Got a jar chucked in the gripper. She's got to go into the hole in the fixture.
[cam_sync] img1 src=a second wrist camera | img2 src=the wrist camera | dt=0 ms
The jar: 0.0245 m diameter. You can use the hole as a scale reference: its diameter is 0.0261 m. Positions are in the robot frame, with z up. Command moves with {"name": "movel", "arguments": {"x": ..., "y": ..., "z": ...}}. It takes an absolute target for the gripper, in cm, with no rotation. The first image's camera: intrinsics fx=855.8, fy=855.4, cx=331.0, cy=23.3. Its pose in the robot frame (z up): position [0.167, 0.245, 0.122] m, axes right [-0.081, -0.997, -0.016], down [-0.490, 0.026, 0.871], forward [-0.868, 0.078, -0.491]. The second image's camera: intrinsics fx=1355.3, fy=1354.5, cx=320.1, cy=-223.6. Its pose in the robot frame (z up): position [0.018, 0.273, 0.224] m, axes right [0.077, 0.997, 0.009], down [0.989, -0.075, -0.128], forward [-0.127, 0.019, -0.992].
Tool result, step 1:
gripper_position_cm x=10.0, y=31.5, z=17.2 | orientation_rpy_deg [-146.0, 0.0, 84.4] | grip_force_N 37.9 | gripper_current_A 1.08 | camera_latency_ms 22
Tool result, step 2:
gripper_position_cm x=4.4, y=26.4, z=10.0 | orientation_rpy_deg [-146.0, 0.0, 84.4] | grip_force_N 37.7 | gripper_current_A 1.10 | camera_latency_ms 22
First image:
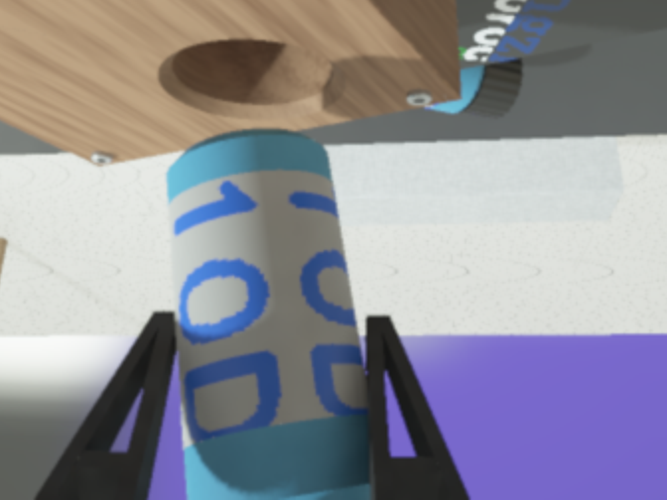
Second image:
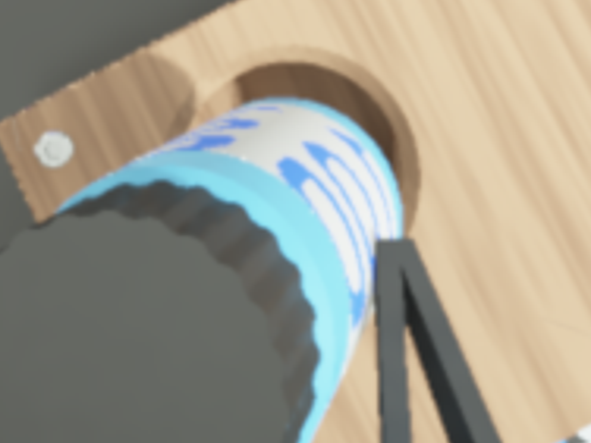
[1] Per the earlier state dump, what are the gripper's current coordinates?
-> x=4.4, y=26.4, z=10.0
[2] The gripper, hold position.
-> {"name": "movel", "arguments": {"x": 4.4, "y": 26.4, "z": 10.0}}
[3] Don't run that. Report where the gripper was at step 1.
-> x=10.0, y=31.5, z=17.2
